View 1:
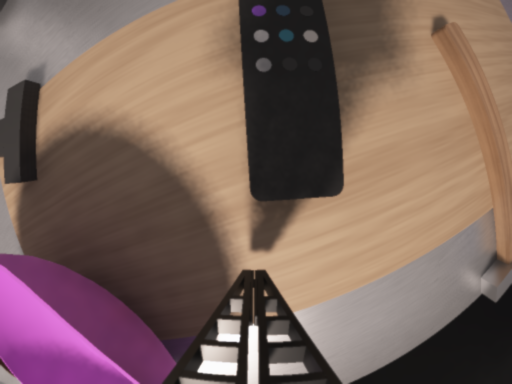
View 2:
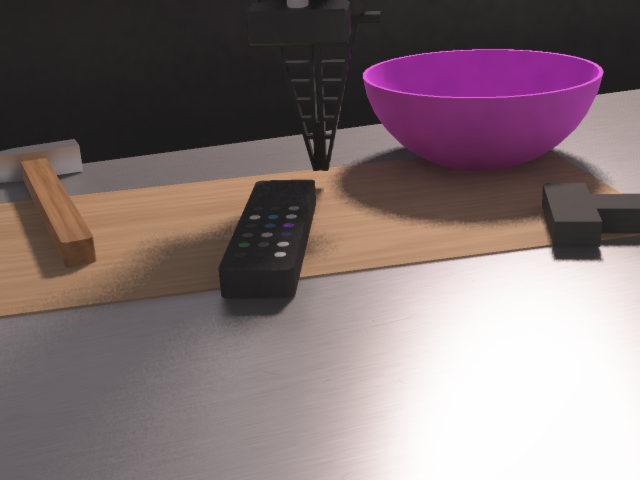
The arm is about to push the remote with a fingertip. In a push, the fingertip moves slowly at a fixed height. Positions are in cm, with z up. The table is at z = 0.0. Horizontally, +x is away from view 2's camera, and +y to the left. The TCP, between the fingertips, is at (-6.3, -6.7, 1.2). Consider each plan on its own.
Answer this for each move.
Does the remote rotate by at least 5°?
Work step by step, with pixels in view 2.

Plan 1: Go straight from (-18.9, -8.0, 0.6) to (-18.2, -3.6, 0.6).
Center of mass: (273, 231)
Path: (342, 236) to (274, 235)
The line of the push goes through the center of mass.
That leaves almost no lever to turn it.
Answer: No

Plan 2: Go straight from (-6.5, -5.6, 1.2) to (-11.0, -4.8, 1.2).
Center of mass: (273, 231)
Path: (306, 171) to (294, 190)
The line of the push goes through the center of mass.
That leaves almost no lever to turn it.
Answer: No

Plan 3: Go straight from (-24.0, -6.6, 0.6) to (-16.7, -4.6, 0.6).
Center of mass: (273, 231)
Path: (320, 269) to (290, 227)
Looking along the push, its line passes 1.4 cm right of the center of mass.
The fingertip meets that side 70° from head-on, so it slides along it, and the force ends up near the center of mass.
Answer: No

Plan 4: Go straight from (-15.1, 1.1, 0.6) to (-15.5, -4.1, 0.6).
Center of mass: (273, 231)
Path: (209, 221) to (283, 220)
Looking along the push, its line passes 2.8 cm left of the center of mass.
Pushing on the left turns it clockwise.
Answer: Yes

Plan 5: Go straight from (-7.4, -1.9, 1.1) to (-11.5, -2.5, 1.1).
Center of mass: (273, 231)
Path: (259, 179) to (263, 196)
The line of the push goes through the center of mass.
That leaves almost no lever to turn it.
Answer: No
